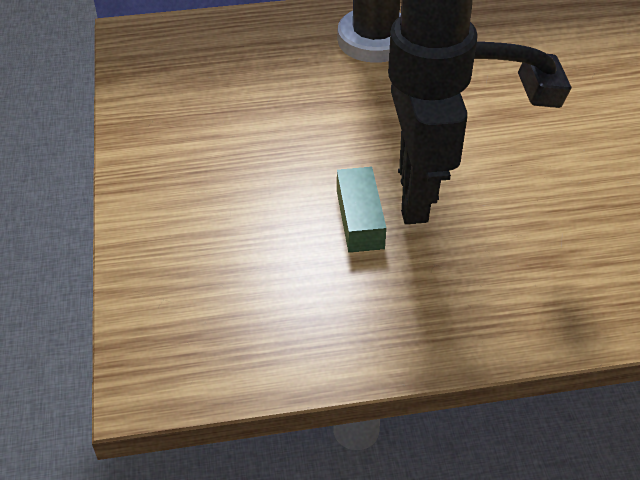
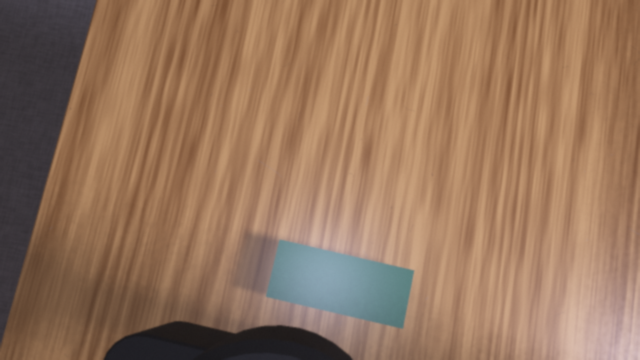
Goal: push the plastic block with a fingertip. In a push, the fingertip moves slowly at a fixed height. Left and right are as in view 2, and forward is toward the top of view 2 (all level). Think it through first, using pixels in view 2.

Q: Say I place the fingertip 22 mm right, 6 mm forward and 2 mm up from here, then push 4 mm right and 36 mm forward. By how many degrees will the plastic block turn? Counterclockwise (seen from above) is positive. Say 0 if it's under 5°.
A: Center of mass: [339, 283]
Path: [331, 348] to [337, 289]
Looking along the push, its line passes 1 mm left of the center of mass.
That leaves almost no lever to turn it.
Answer: 0
